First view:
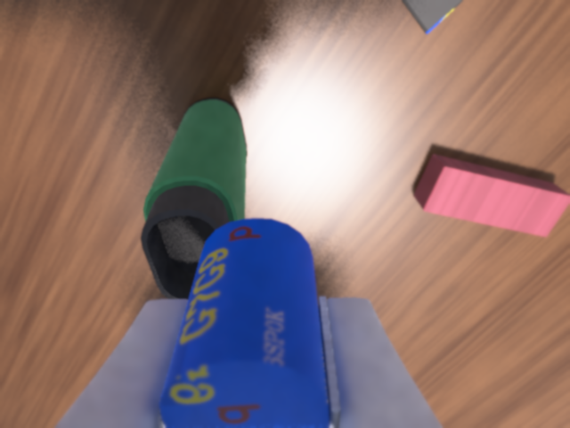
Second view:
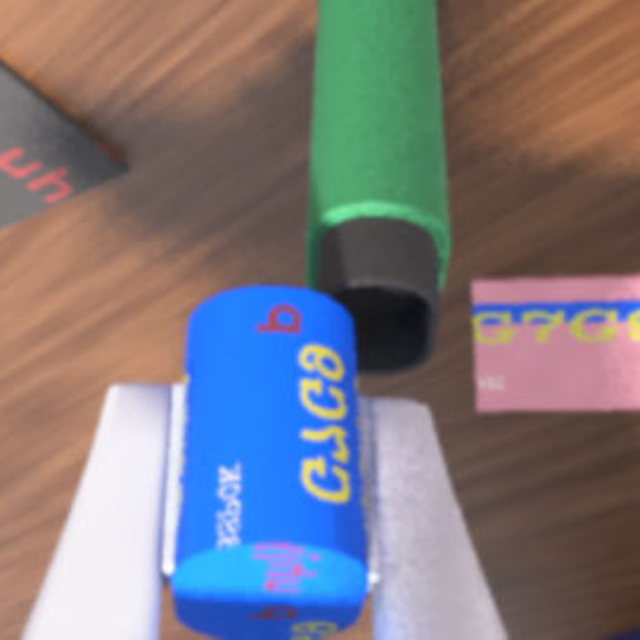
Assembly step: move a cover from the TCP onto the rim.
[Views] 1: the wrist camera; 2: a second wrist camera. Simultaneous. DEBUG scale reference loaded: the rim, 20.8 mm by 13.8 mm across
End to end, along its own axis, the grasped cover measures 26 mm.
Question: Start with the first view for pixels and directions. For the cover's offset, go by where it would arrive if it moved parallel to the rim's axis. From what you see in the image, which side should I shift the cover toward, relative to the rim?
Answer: The left
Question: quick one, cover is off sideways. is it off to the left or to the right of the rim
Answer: to the right
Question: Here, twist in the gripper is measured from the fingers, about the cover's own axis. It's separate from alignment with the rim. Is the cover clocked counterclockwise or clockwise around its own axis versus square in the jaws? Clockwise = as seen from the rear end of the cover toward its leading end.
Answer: Counterclockwise
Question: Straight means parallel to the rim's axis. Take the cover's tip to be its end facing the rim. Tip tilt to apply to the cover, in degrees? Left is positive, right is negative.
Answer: +4°
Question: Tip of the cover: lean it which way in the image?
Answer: Left
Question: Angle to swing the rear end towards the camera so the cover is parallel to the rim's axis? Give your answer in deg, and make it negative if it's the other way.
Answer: 1
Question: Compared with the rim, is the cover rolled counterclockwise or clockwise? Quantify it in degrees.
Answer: Clockwise, 2°
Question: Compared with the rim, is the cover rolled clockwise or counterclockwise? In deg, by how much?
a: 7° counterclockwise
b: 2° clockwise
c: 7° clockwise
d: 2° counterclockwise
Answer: b
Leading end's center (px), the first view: (260, 280)
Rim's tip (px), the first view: (189, 261)
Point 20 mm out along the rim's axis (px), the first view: (168, 354)
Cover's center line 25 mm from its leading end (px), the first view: (250, 425)
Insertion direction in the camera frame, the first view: [-0.08, -0.49, 0.87]
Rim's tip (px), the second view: (376, 330)
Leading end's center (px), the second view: (269, 348)
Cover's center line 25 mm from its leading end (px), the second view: (269, 584)
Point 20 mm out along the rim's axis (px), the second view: (376, 503)
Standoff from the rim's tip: 4.7 mm
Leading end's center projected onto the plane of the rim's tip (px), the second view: (271, 311)
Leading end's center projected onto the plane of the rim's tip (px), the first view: (260, 262)
